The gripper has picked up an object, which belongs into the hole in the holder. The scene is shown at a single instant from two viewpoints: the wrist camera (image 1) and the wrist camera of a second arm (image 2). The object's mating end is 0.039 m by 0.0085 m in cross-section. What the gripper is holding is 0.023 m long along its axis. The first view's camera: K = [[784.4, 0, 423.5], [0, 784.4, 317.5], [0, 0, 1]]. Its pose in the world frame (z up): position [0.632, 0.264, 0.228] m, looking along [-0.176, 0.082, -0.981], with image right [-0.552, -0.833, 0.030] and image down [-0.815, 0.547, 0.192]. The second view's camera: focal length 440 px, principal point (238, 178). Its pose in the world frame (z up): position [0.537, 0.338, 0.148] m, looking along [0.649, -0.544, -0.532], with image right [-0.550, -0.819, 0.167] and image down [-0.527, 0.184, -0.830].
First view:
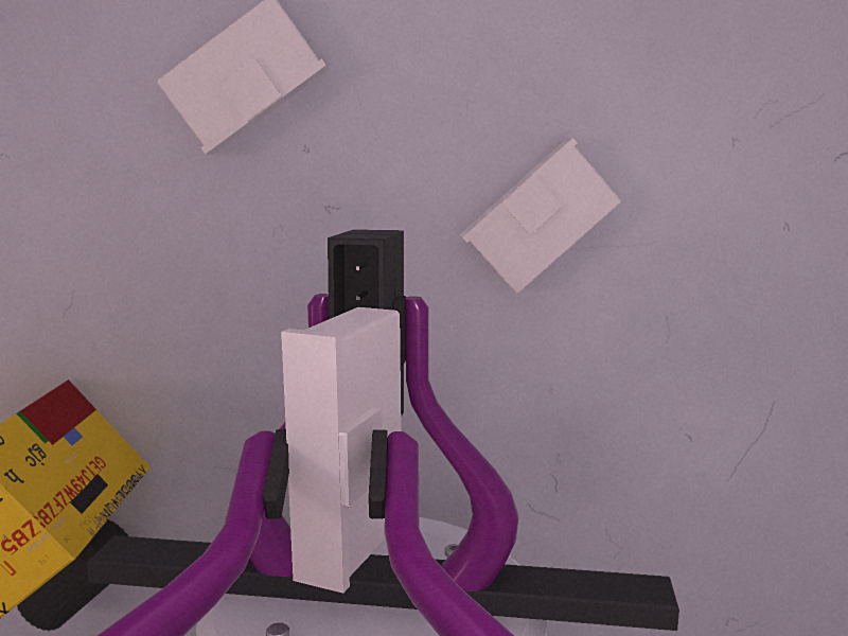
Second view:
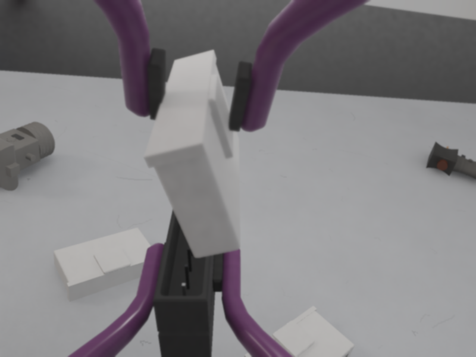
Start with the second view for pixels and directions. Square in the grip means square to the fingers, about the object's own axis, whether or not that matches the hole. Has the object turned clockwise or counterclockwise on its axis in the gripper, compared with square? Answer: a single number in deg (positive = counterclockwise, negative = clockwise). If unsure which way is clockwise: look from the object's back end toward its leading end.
0.9
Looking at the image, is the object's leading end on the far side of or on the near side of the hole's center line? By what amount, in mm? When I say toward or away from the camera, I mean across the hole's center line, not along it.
Near side, 9 mm
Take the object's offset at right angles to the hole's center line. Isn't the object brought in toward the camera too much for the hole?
Yes
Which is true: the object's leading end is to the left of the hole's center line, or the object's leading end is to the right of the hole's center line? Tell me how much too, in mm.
Right, 8 mm
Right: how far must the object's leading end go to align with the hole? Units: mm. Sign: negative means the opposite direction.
-8
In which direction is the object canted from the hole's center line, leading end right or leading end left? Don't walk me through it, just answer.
Right
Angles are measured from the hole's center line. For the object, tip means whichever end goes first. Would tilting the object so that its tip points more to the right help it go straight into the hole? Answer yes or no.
no
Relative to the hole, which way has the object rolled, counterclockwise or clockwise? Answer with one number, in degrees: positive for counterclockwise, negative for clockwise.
0.0
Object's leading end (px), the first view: (379, 416)
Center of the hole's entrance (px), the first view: (356, 344)
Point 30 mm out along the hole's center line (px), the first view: (315, 383)
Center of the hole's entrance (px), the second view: (189, 236)
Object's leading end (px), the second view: (220, 189)
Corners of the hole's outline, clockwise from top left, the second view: (180, 191), (211, 191), (202, 295), (159, 295)
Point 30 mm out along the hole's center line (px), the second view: (181, 127)
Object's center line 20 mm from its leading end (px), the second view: (190, 105)
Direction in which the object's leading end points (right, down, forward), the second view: [0.26, 0.79, 0.55]
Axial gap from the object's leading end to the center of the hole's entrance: 20 mm
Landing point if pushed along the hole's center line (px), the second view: (222, 259)
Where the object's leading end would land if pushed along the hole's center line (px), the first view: (398, 386)
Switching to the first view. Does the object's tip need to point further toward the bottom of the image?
Yes
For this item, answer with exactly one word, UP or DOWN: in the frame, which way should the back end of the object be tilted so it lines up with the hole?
UP
